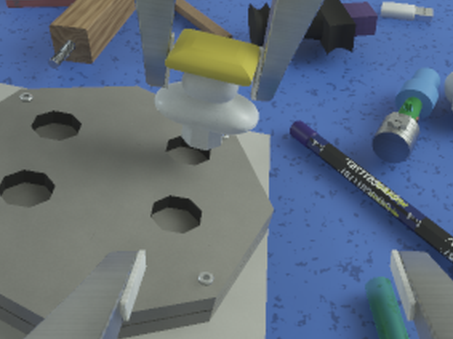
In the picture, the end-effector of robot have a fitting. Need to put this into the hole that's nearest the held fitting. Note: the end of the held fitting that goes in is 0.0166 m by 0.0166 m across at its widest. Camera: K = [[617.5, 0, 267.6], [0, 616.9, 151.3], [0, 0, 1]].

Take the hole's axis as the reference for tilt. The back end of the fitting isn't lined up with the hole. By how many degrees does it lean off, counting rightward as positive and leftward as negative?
-2°
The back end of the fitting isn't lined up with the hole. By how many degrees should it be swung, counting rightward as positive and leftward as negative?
+2°
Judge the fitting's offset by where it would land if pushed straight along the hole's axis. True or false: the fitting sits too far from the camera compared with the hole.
False
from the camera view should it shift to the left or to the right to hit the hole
to the left
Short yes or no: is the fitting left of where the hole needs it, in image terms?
No
